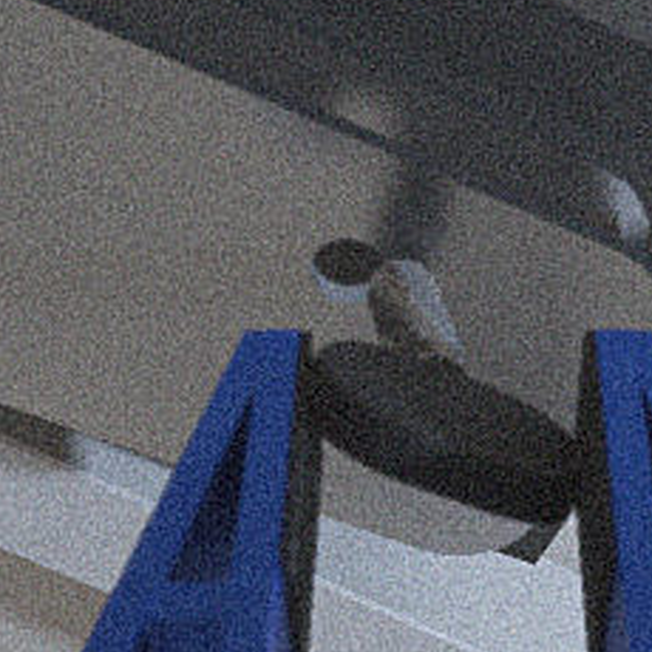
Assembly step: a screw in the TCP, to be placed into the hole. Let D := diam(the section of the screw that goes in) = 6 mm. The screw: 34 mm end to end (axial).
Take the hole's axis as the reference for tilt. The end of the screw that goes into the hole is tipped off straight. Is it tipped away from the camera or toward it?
away
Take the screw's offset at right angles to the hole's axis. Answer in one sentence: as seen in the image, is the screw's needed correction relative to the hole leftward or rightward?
Its needed correction is leftward.
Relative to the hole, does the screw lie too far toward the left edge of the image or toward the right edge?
It lies too far toward the right edge.
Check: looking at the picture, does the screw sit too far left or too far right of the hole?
Too far right
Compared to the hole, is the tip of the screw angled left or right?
Left.
